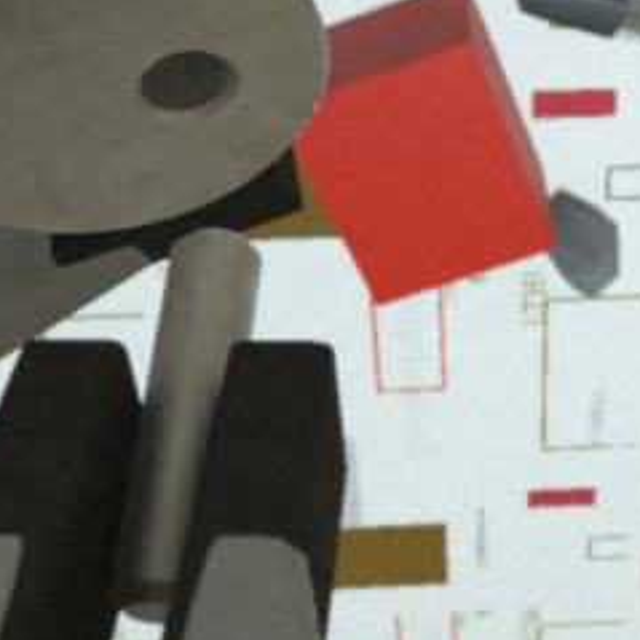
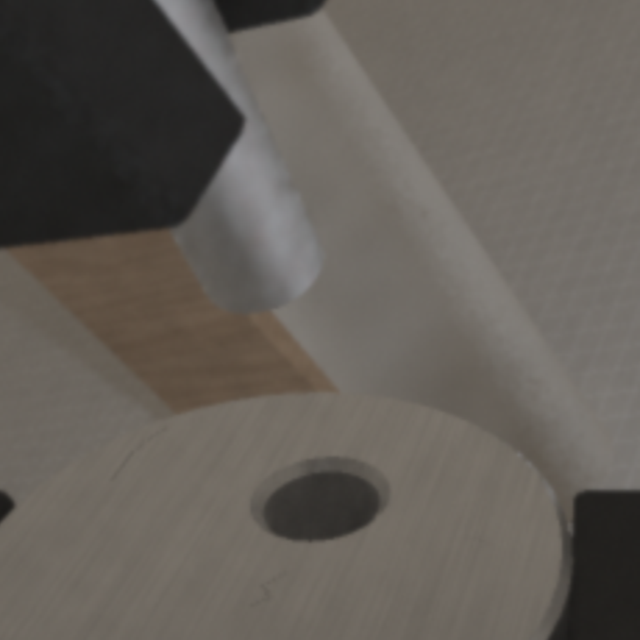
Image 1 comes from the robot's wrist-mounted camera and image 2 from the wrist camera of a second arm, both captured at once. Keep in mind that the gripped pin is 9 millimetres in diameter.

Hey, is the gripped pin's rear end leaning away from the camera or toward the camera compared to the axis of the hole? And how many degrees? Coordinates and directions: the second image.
toward, 17 degrees

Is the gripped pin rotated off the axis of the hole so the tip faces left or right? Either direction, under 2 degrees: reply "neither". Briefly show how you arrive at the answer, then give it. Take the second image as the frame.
Tip at [270, 280]
10 mm back along its center line: [219, 181]
If it were straight, that would be at [250, 153]
The difference has a component of 33.8 px left
At about 15.13 px/mm, that's 33.8 / 15.13 = 2.2 mm
Its rear end leans asin(2.2 / 10) = 13° that way, so its tip points right
=> right

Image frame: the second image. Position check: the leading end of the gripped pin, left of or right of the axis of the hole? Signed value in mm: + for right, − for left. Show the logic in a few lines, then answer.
Tip at [270, 280], hole at [320, 497]
Gap along the axis ≈ 21.4 mm
Pushed straight in, it lands at [305, 507]
Its miss has a component of 16.6 px left
Scale that way ≈ 12.32 px/mm
Offset = 16.6 / 12.32 = 1.3 mm
=> -1.3

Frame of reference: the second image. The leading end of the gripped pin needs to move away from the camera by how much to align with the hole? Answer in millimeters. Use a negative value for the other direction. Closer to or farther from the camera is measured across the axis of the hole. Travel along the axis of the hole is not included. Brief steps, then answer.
The second image: tip at [270, 280], hole at [320, 497]
The first image: tip at [218, 245], hole at [187, 88]
Let g be the gap along the axis, d the offset away from the second image's camera, and s the offset to the right in the second image
s ≈ -1.3 mm
In the second image it looks 16.4 mm out along the axis: 0.8 g + 0.6 d = 16.4
In the first image it looks 15.8 mm out along the axis: 0.76 g - 0.36 d + 0.54 s = 15.8
Solving: g = 21.2 mm, d = -1.0 mm
=> +1.0
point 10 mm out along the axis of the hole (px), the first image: [208, 157]
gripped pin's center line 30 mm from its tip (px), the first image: [173, 531]
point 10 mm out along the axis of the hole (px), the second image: [306, 398]
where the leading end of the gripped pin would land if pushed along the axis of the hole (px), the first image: [172, 88]

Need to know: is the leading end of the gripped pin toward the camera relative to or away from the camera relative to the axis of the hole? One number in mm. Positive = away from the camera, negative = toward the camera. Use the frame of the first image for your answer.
-0.6

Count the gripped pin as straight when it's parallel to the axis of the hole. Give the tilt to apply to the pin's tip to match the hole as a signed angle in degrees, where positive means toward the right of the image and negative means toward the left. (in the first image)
-21°

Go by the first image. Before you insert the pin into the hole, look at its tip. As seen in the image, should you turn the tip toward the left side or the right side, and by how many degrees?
The left side, 21 degrees
